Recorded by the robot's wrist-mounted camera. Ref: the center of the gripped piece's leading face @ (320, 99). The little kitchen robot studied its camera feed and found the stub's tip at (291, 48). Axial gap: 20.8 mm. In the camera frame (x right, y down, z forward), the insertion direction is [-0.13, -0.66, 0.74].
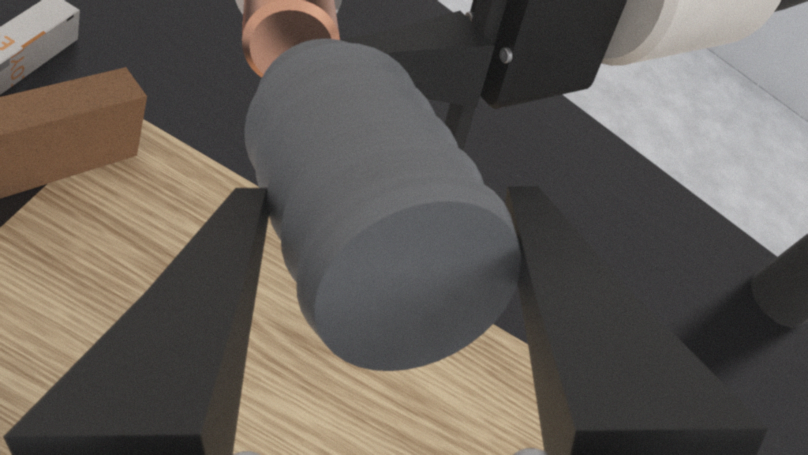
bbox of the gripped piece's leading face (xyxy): [255, 38, 381, 155]
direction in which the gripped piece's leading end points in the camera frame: [-0.32, -0.58, 0.75]

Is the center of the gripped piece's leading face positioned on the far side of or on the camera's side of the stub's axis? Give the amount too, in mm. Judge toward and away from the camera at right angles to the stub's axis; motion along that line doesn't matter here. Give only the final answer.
2.7 mm to the far side

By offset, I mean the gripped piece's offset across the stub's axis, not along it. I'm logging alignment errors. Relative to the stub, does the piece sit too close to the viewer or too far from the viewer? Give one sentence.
It sits too far from the viewer.

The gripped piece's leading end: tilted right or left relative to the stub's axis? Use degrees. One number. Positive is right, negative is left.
-11

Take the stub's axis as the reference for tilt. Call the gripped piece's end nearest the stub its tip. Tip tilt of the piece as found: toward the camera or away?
As found, the tip is tilted 4° away from the camera.

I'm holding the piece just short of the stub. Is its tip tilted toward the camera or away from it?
Away from the camera.
